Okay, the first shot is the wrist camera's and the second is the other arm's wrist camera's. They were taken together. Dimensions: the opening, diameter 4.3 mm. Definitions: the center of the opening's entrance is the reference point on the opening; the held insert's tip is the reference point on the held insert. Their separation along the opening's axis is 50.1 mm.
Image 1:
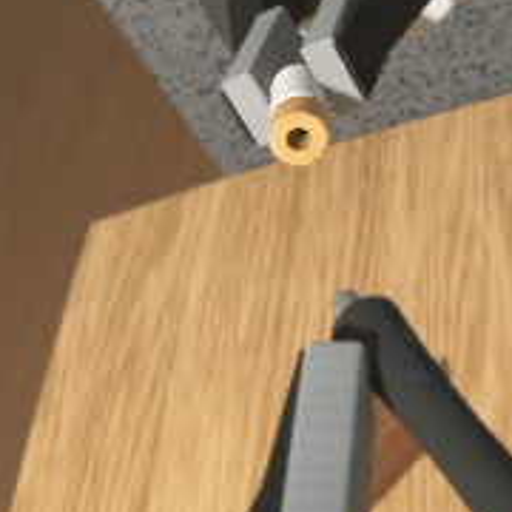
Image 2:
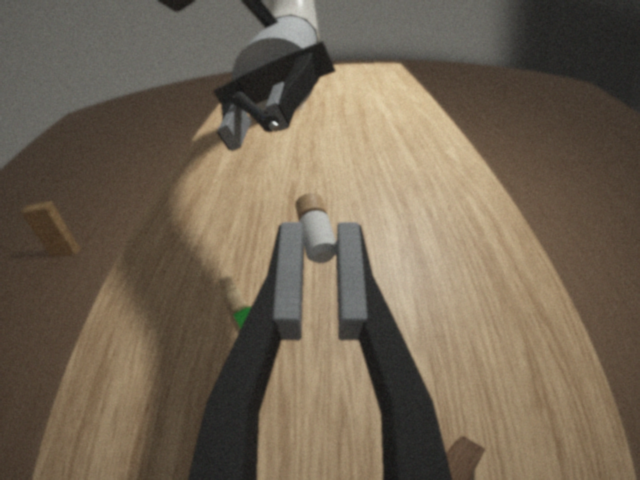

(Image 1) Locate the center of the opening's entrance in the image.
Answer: [299, 140]

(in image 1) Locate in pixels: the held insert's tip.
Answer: [344, 301]

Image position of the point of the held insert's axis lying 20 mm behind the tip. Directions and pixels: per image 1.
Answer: [420, 395]

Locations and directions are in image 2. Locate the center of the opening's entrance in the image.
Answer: [308, 202]

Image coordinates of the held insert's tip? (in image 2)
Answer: [276, 128]

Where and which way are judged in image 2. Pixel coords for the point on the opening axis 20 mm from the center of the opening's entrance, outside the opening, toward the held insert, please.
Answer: [299, 166]

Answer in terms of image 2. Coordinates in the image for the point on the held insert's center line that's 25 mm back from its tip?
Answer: [255, 112]

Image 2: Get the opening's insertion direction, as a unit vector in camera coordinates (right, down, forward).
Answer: [0.21, 0.78, -0.59]

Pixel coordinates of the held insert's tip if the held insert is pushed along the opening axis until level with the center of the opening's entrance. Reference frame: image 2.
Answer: [292, 205]

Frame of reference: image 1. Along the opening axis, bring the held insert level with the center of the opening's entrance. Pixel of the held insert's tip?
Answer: [329, 125]

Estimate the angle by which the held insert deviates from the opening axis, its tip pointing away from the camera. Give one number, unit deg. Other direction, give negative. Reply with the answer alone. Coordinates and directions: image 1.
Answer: 2

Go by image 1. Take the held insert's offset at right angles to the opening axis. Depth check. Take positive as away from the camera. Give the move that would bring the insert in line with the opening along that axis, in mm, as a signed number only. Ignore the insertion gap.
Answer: +2

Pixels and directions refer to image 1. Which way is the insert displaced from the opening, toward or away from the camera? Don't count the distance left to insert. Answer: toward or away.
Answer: toward

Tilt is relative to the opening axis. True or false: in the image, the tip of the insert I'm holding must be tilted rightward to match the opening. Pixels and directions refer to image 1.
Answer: True

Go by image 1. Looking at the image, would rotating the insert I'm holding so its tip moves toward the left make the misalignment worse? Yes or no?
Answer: Yes

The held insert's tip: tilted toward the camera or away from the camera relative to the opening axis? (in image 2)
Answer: toward
